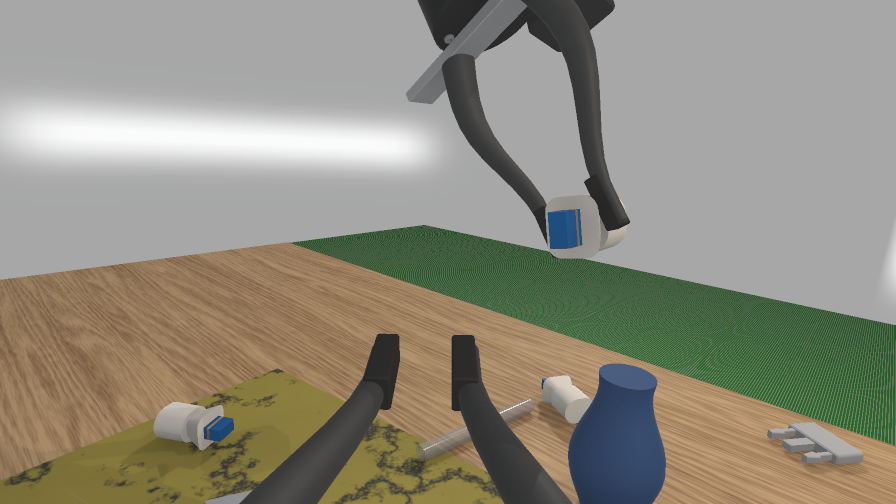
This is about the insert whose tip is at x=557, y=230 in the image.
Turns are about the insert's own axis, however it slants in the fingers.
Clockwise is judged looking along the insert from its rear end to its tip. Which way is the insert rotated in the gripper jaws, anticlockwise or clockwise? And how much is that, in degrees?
Anticlockwise, 23°
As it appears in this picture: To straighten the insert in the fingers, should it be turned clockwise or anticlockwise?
Anticlockwise
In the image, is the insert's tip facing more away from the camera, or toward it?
Toward
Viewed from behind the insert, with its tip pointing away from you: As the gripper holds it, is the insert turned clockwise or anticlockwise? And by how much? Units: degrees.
Anticlockwise, 23°
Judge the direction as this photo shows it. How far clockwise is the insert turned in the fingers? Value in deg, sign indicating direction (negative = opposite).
23
